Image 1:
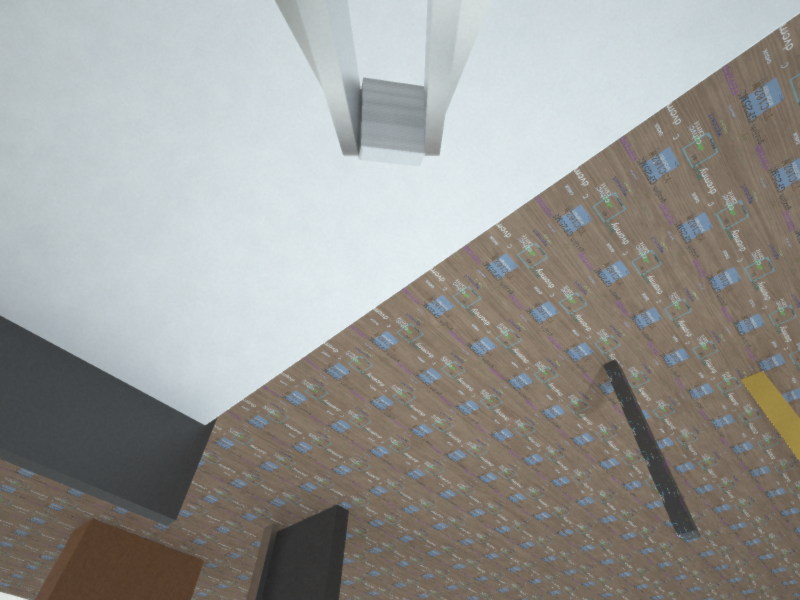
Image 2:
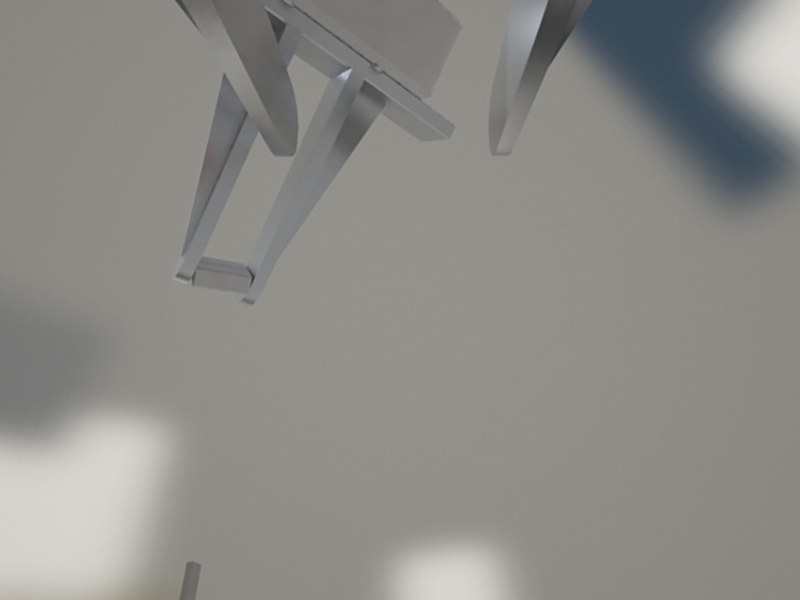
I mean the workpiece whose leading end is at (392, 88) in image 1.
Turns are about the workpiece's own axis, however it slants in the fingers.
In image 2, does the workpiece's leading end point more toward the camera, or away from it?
toward

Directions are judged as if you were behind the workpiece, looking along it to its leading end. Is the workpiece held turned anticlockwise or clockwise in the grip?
clockwise

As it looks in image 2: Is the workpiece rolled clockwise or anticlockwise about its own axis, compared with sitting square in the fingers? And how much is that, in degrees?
anticlockwise, 12°

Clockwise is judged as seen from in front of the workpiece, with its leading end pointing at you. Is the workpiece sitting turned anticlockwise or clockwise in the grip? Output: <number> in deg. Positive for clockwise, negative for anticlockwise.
-12

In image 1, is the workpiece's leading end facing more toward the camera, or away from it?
away

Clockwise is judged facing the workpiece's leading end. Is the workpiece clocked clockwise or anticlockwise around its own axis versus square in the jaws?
anticlockwise
